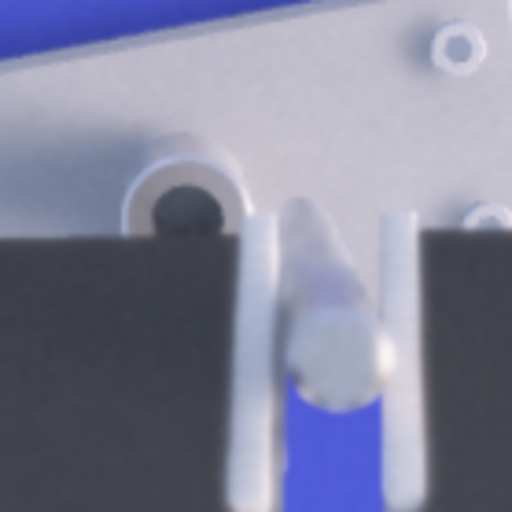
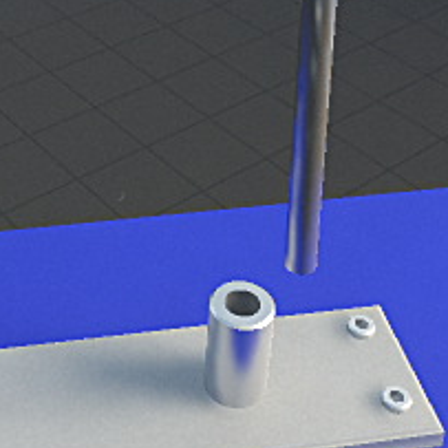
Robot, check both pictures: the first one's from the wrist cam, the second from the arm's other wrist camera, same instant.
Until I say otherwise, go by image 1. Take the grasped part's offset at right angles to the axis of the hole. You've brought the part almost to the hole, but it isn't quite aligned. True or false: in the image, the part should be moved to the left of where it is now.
True
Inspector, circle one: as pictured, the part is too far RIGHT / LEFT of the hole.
Right
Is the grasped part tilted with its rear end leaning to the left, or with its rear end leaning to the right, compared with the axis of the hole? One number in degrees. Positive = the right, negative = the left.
-2
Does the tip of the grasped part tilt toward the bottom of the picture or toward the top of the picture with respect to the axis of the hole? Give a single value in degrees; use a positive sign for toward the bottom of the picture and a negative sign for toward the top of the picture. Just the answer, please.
4
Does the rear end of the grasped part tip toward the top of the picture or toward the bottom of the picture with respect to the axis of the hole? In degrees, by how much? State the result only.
up, 4 degrees
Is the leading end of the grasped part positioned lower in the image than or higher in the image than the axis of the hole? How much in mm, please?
higher, 0.4 mm
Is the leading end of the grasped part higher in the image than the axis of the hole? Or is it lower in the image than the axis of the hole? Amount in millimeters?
higher, 0.4 mm
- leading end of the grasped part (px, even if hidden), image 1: [300, 228]
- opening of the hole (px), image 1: [187, 221]
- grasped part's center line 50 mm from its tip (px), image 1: [324, 308]
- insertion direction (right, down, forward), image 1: [-0.06, -0.22, 0.97]
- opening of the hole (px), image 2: [242, 303]
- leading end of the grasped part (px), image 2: [300, 267]
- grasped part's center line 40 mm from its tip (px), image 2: [317, 18]
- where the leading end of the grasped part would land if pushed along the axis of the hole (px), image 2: [295, 302]
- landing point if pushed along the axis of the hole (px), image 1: [295, 215]
